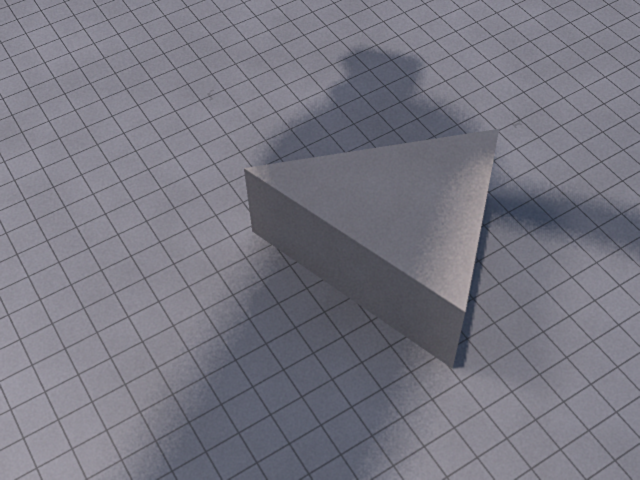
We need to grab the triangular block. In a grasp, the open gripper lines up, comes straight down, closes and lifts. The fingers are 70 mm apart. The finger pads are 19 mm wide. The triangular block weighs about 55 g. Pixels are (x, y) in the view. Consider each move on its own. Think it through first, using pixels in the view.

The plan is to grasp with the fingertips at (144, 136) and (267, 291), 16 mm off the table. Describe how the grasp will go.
Way in: clear.
Between the pads: nothing. They close 4 mm to the side of it.
Answer: The fingers miss it, and close on air.

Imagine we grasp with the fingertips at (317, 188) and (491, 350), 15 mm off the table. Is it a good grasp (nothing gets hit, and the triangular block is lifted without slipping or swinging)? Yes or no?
Way in: a finger hits the triangular block at (278, 162).
Answer: No

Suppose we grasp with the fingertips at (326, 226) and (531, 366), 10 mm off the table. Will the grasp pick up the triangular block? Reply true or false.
Way in: a finger hits the triangular block at (333, 156).
Answer: false
